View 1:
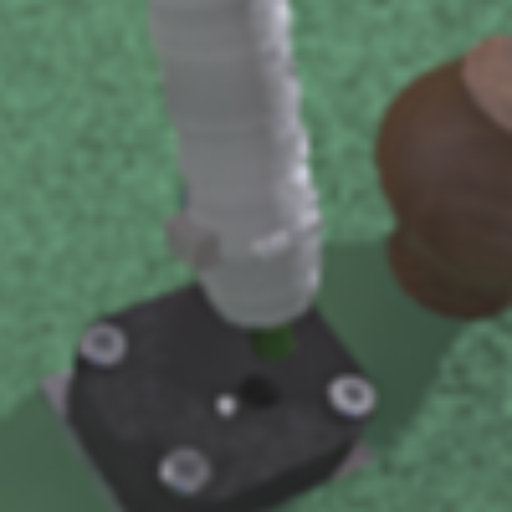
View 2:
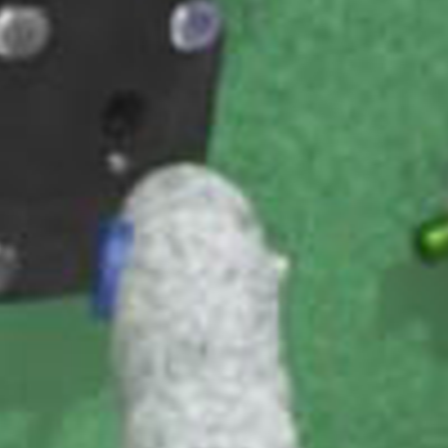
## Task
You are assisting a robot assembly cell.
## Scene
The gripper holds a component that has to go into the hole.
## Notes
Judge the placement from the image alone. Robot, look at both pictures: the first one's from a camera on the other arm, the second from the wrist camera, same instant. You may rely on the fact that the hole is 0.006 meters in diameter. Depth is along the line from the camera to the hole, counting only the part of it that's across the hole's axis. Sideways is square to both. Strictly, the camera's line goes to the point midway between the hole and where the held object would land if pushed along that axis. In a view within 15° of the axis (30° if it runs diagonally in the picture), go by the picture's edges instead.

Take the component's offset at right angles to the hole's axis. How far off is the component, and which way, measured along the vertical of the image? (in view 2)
1.3 mm toward the bottom
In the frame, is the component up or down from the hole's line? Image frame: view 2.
It's down from the line in the frame.
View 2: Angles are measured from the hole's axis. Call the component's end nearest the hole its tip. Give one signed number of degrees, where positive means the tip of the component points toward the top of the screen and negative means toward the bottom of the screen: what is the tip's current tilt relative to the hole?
21
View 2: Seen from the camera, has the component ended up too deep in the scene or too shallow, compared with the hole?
Too deep
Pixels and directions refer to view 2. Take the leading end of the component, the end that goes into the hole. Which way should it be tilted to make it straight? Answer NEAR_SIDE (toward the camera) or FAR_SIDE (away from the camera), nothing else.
NEAR_SIDE
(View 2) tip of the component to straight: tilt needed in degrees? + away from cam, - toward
-16°
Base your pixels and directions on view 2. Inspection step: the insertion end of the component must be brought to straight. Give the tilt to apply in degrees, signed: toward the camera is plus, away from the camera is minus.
16°
